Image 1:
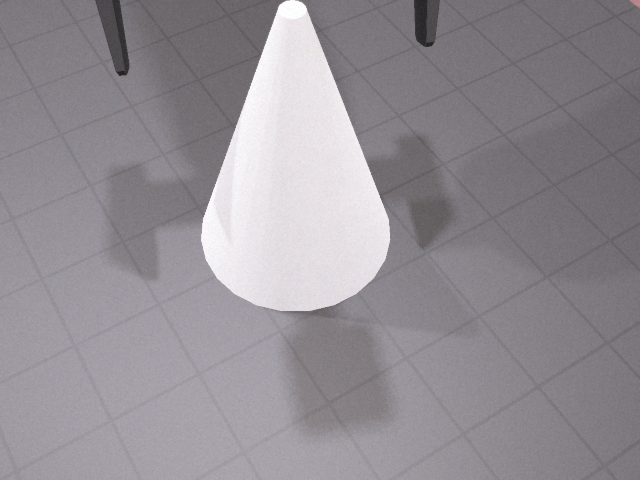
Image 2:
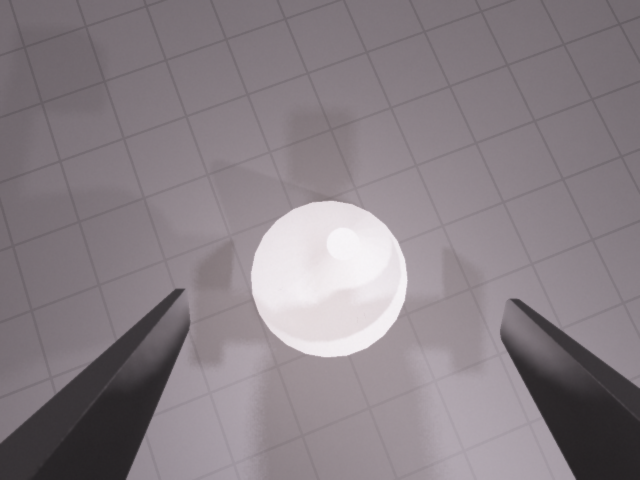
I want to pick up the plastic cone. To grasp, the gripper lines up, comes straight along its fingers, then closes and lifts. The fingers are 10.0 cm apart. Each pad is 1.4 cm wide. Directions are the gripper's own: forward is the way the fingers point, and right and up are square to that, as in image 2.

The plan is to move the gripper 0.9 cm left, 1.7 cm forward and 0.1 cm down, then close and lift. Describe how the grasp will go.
It's held firmly, and lifts cleanly.

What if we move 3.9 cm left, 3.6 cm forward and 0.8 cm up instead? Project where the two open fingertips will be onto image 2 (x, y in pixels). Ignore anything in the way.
(112, 238) and (372, 246)

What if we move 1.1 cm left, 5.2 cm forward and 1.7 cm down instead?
(199, 280) and (426, 287)

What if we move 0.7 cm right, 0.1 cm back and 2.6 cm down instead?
(214, 376) and (510, 385)

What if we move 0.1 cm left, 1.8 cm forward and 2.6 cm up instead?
(195, 211) and (494, 220)
